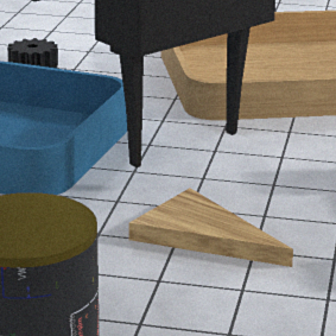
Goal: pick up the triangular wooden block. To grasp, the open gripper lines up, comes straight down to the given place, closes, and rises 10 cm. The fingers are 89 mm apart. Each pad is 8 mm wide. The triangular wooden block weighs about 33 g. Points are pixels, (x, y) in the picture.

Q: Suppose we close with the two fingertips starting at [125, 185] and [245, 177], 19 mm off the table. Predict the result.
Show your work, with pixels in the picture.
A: Way in: clear.
Between the pads: nothing. They close 6 mm short of it.
Answer: The fingers miss it, and close on air.
